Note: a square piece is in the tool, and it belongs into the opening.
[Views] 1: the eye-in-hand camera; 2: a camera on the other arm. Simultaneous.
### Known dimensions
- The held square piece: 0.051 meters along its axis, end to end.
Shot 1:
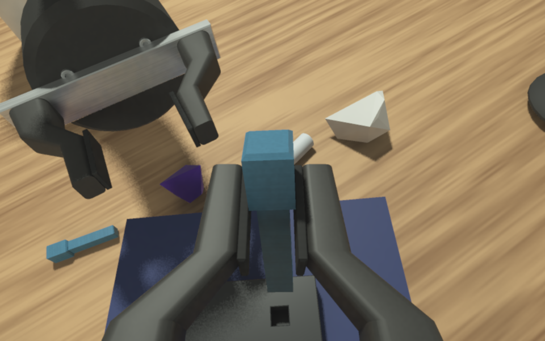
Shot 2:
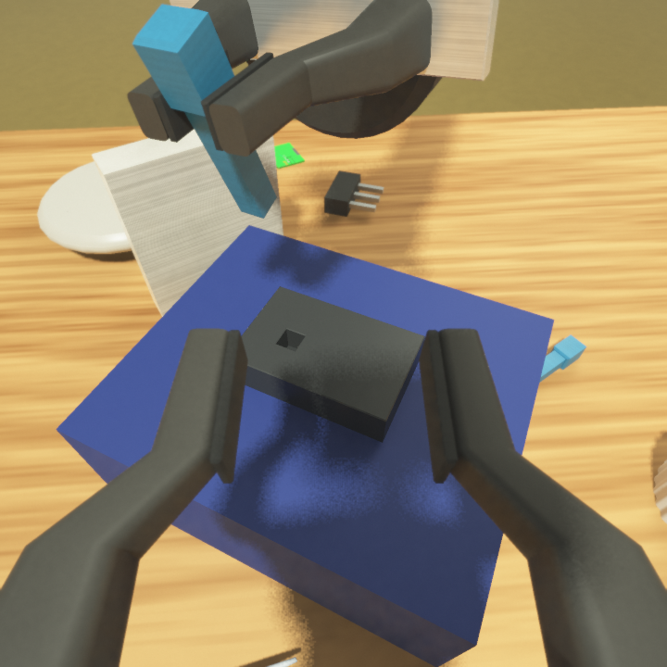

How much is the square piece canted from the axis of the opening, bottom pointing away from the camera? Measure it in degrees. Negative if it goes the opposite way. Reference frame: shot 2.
15
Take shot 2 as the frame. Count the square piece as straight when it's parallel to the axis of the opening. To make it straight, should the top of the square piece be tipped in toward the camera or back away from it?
It should be tipped 15 degrees back away from the camera.
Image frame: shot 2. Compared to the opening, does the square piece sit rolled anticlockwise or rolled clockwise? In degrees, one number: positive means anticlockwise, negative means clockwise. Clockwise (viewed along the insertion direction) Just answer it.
-2
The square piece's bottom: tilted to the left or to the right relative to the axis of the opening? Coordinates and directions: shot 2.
right
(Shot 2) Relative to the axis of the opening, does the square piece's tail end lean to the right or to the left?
left
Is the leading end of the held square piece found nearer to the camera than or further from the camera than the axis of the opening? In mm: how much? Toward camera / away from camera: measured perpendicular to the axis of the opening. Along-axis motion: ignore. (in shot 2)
2.4 mm further
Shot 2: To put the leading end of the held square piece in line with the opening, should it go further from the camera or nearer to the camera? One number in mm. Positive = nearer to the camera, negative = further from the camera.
2.4
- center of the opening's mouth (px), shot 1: (279, 315)
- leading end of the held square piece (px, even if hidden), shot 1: (280, 281)
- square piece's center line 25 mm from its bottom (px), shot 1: (275, 225)
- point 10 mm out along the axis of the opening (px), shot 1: (277, 311)
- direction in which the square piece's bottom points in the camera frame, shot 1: [0.07, 0.78, 0.63]
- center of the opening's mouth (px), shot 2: (290, 339)
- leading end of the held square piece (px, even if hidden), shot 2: (259, 205)
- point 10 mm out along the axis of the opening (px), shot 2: (288, 321)
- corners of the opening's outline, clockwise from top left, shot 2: (286, 328), (305, 335), (294, 350), (275, 343)
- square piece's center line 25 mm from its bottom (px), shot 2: (223, 135)
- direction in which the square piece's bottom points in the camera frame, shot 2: [0.18, 0.38, 0.91]
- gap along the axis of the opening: 55.9 mm
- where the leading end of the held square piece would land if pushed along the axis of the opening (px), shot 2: (278, 335)
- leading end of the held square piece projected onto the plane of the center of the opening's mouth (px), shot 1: (290, 313)
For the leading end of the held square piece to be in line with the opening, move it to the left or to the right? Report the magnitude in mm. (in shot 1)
4.9 mm left
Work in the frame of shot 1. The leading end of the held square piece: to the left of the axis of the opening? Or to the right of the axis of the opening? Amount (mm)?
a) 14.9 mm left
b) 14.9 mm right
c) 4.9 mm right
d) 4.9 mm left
c
